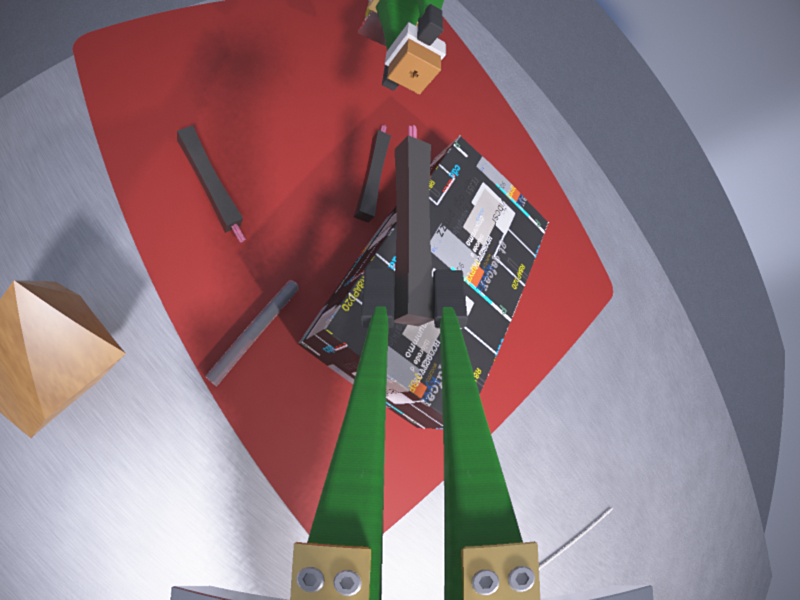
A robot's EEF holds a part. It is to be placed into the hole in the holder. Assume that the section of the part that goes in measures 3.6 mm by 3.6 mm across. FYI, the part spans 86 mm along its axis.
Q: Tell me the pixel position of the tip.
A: x=412, y=127
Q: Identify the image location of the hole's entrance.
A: x=413, y=74
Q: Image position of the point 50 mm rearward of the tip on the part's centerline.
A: x=413, y=227
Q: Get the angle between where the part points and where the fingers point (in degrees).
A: 17°
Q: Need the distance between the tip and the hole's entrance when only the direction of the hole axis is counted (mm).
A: 12 mm
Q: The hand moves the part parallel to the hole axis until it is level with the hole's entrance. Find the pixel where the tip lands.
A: x=413, y=110
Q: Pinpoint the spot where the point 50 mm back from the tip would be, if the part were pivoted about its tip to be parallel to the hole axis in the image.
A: x=406, y=220
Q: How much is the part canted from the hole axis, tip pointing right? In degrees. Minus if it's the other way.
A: -3
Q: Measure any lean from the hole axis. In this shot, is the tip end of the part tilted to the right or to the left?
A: It's tilted to the left.
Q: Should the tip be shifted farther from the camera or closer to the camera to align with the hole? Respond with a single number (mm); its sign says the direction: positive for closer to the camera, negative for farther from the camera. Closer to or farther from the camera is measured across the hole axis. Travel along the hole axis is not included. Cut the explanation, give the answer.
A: 21
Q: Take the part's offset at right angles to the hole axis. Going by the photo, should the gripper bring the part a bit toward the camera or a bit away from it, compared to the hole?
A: A bit toward the camera, 21 mm.
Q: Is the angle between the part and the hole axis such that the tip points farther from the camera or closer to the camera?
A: closer
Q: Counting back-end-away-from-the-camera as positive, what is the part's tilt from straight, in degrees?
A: 5 degrees
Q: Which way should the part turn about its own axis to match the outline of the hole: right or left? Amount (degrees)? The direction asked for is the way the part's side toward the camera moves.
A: Can't tell exactly from this view: somewhere between 20° left and 14° right. I'd look again from closer, or from another side.
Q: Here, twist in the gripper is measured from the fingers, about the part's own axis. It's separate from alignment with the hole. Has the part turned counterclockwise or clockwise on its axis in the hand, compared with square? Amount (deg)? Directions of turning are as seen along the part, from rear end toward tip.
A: Can't tell exactly from this view: probably between 43° clockwise and 9° clockwise. I'd look again from closer, or from another side.
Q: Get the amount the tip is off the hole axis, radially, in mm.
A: 21 mm
